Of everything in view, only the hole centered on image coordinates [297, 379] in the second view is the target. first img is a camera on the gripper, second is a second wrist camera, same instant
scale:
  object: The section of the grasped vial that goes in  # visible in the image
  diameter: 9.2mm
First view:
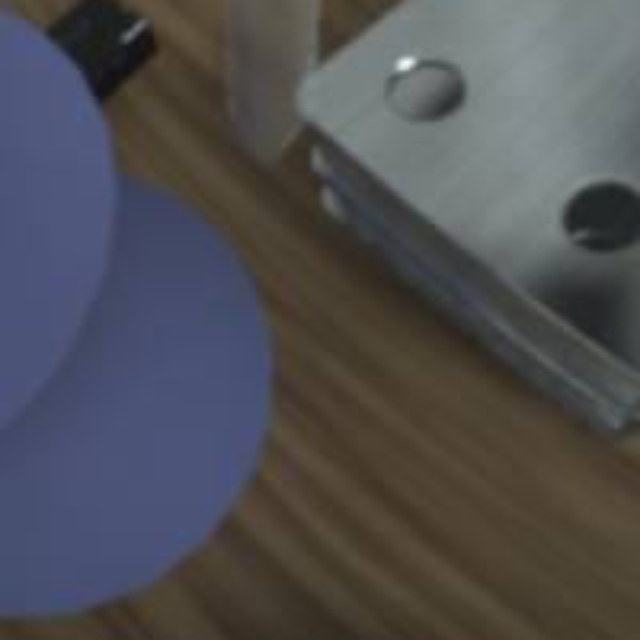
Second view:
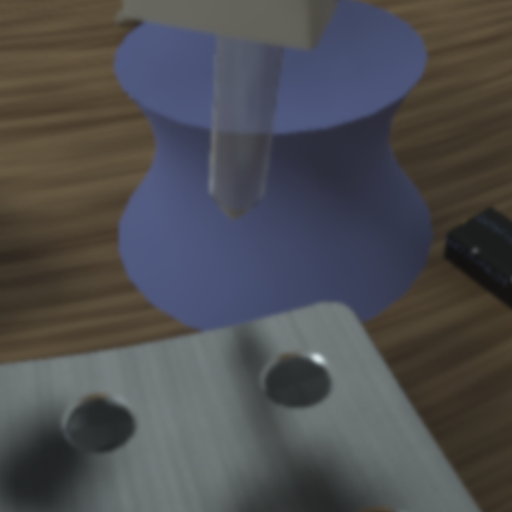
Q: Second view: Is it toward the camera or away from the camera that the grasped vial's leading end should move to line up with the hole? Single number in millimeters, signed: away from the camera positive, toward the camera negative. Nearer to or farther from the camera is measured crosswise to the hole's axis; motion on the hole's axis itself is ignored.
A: -25.6
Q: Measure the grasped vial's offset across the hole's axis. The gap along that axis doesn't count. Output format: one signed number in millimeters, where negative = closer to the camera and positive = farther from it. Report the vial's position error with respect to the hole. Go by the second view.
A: 25.6
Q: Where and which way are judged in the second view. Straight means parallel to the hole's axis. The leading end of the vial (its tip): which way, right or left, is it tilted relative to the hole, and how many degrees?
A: Left, 6°
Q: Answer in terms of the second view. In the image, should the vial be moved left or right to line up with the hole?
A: Right
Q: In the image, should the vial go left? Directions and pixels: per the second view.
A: No
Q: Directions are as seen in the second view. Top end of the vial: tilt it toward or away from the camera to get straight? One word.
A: away
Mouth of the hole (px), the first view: (426, 87)
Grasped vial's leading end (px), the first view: (268, 155)
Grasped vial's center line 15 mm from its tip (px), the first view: (271, 64)
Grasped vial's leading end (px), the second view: (234, 215)
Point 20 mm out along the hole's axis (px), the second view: (298, 304)
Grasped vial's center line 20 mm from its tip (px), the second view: (241, 144)
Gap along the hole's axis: 16.0 mm
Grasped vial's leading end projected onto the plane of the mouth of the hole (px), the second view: (238, 275)
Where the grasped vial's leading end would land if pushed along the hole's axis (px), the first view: (290, 214)
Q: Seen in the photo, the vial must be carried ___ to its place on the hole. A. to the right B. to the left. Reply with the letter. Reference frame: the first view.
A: A
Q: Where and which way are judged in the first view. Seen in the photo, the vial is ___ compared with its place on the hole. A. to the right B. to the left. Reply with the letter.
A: B
